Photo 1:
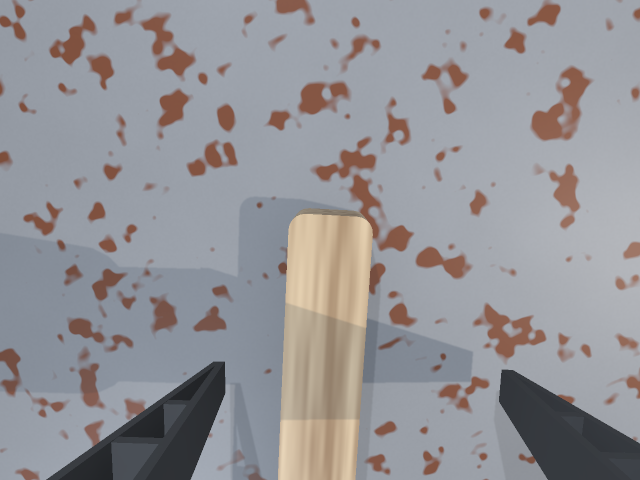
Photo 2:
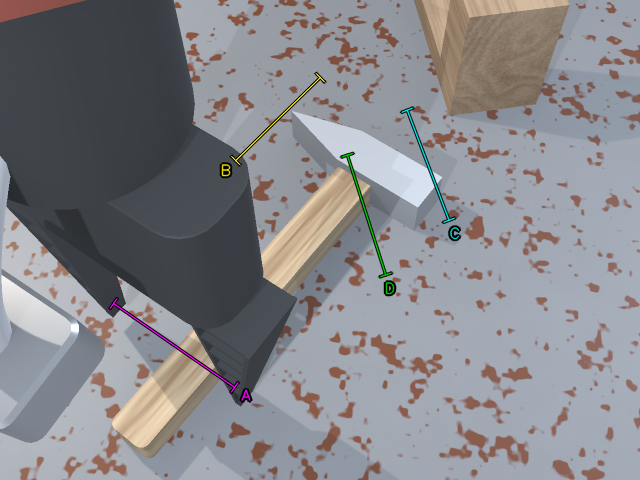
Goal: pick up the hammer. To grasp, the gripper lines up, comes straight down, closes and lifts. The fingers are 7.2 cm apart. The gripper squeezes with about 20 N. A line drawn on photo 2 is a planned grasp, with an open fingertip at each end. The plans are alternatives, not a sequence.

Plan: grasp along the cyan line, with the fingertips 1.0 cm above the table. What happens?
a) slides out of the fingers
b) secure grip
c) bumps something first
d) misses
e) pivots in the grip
a

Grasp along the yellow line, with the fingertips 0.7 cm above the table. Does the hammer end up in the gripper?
No.
